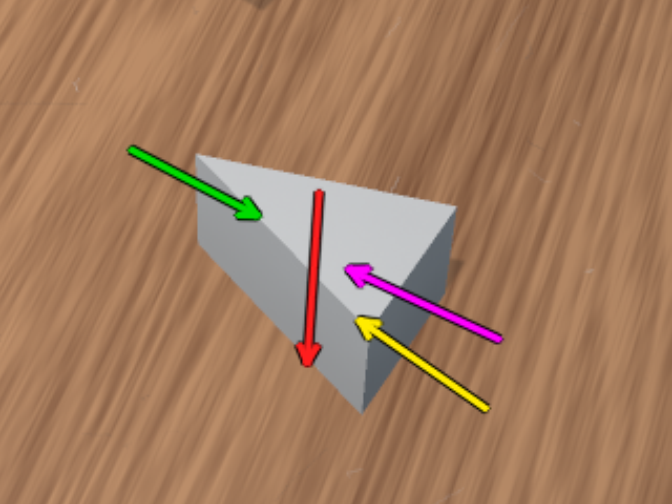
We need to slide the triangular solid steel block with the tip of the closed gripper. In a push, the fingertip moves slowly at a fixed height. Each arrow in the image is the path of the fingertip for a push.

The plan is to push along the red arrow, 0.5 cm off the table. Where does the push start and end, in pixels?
From (319, 192) to (307, 362)

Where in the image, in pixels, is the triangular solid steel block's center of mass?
(336, 273)

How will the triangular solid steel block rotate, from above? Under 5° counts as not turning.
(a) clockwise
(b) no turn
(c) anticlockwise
c
